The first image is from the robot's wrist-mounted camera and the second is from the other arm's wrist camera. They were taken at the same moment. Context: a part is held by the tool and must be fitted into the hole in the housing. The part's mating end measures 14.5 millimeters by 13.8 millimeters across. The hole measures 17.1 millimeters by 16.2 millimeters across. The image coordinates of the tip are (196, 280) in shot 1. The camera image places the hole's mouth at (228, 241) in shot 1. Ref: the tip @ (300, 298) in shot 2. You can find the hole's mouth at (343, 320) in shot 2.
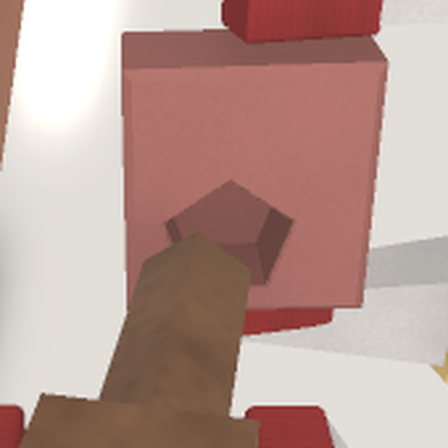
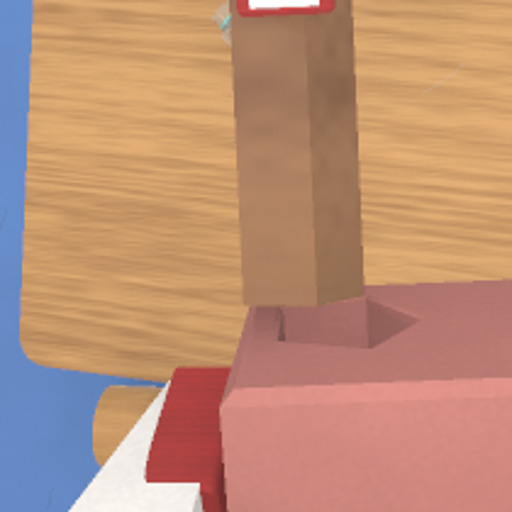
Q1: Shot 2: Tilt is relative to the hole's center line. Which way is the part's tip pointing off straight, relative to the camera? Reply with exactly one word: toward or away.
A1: toward
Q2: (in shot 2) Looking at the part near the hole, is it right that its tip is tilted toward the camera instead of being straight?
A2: Yes
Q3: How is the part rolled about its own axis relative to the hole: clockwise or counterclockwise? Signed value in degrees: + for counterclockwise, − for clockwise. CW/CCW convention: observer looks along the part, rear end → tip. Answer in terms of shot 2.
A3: -0.6
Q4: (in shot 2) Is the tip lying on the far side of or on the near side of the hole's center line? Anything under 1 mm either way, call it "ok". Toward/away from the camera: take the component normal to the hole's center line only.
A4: far side
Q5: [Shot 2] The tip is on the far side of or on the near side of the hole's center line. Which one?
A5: far side
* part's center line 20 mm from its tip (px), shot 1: (176, 368)
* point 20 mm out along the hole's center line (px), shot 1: (243, 327)
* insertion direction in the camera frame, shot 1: [0.06, -0.48, 0.88]
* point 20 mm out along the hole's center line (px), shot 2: (335, 147)
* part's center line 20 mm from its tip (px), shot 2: (292, 128)
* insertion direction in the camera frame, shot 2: [0.04, 0.98, 0.21]
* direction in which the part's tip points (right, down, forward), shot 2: [0.04, 1.00, 0.03]
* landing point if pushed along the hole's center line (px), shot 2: (300, 310)
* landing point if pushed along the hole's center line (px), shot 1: (196, 274)
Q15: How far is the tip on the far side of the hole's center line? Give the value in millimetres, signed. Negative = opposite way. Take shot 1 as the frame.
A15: 4
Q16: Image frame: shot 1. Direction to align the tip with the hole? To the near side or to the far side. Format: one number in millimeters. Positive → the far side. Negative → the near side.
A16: -4
